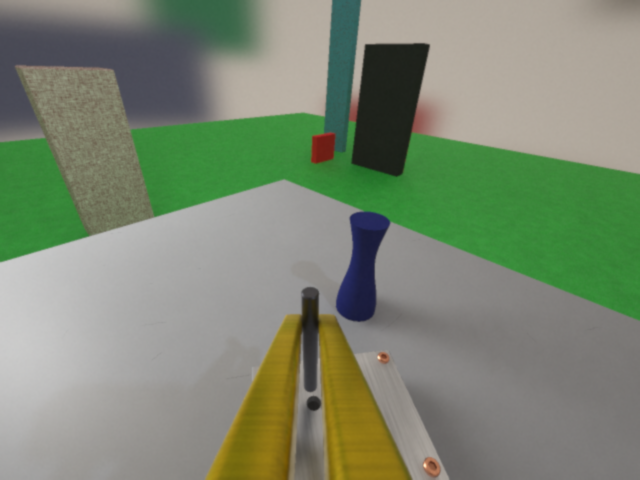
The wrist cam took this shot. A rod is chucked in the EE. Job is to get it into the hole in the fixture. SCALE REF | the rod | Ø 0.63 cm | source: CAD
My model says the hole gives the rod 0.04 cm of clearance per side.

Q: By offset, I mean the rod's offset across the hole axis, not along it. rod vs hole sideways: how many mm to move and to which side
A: 2.2 mm, right

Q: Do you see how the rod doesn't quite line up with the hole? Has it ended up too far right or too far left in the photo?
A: It's ended up too far left.

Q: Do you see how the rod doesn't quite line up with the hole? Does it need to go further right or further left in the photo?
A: It needs to go further right.

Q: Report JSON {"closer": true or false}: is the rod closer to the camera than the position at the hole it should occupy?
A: {"closer": false}

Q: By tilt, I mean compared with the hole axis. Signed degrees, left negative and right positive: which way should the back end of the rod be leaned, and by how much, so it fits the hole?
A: +2°

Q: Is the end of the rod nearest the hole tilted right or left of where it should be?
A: right

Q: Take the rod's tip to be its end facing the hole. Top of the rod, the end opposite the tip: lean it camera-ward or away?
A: Away

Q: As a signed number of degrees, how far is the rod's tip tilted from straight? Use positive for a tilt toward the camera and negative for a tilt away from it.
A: -2°
